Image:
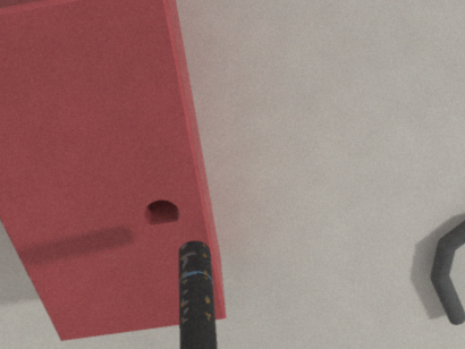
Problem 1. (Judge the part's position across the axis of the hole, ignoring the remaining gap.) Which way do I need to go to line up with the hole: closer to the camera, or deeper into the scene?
Closer to the camera.
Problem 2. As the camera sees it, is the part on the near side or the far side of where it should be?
the far side
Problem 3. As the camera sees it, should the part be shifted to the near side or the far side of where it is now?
the near side
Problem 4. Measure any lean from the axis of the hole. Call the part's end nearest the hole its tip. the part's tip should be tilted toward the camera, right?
yes
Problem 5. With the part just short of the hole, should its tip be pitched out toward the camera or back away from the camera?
Out toward the camera
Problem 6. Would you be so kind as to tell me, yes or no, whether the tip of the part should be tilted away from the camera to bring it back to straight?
No
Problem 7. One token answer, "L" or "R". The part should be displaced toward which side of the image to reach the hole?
L
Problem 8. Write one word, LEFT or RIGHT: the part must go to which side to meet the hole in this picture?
LEFT
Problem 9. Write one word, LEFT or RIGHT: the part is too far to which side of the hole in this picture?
RIGHT
